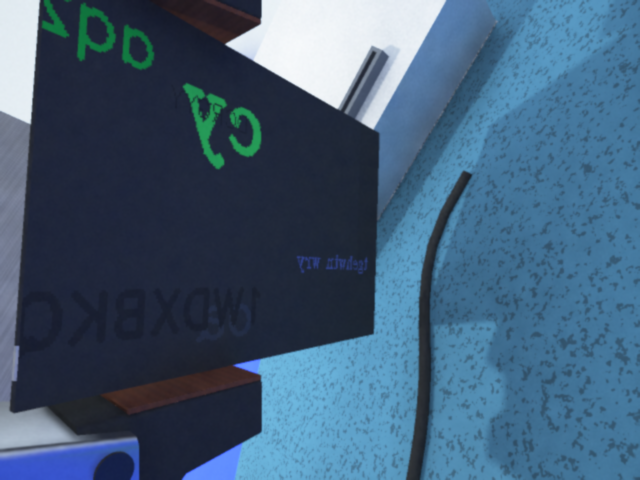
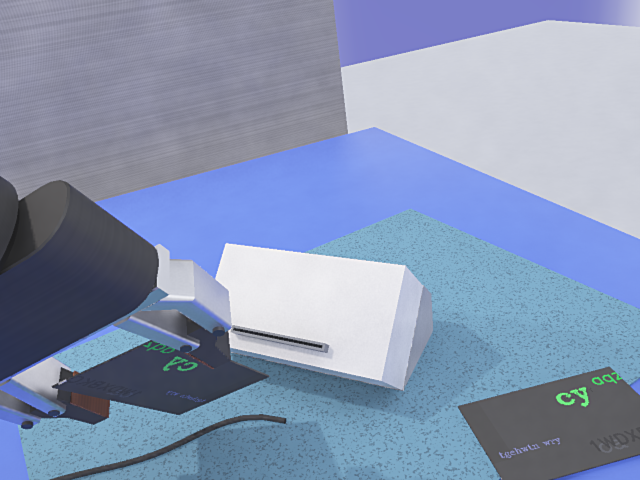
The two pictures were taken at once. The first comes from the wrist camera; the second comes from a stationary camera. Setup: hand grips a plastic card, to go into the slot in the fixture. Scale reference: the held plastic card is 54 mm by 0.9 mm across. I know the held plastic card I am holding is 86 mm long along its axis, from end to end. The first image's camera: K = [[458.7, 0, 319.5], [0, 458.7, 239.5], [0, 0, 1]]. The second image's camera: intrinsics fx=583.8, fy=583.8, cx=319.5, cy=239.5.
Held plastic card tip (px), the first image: [375, 232]
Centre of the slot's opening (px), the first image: [330, 133]
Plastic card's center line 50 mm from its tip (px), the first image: [246, 209]
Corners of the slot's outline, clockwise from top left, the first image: [371, 52], [375, 54], [292, 207], [289, 205]
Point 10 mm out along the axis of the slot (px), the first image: [313, 125]
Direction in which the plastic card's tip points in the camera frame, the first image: [0.56, 0.07, 0.83]
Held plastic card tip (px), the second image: [223, 395]
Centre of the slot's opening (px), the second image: [276, 337]
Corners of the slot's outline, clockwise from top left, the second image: [234, 327], [321, 345], [320, 348], [233, 330]
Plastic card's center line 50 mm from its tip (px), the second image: [163, 378]
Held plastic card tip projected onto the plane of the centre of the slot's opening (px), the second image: [233, 397]
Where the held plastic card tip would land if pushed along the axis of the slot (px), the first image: [390, 234]

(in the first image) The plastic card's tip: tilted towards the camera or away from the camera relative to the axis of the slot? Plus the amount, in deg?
Towards, 2°

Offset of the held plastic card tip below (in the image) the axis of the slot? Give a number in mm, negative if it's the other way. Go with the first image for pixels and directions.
22.8

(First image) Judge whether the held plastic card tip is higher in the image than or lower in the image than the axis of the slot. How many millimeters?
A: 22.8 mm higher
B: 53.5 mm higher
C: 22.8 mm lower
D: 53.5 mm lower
C

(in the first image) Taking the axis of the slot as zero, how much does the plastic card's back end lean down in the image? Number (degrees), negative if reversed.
-1

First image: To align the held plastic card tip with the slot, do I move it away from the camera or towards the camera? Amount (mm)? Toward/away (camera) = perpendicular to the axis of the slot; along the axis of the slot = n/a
Away, 30.7 mm

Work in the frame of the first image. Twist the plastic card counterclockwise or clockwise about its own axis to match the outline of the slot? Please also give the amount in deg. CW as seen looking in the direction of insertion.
Clockwise, 33°

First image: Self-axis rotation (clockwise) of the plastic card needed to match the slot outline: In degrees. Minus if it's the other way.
33
